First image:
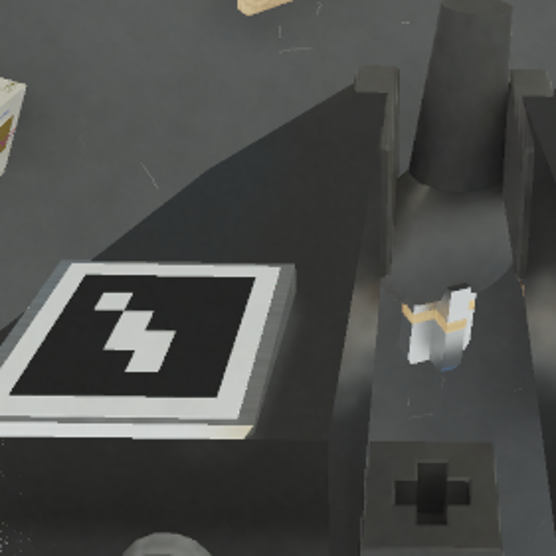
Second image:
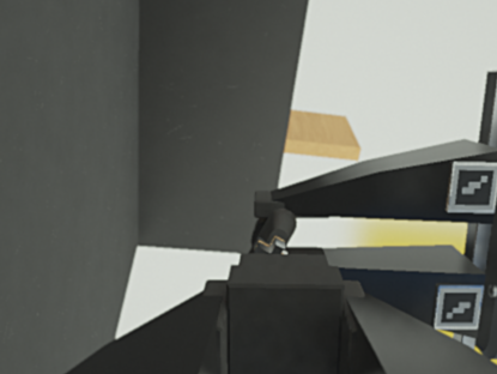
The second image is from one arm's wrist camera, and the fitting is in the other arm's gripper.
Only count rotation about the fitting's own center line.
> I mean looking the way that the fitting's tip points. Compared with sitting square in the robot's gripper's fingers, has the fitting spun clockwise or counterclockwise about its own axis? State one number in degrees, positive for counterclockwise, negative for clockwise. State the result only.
29

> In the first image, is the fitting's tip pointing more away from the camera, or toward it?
Away

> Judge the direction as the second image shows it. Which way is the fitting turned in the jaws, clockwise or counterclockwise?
Clockwise
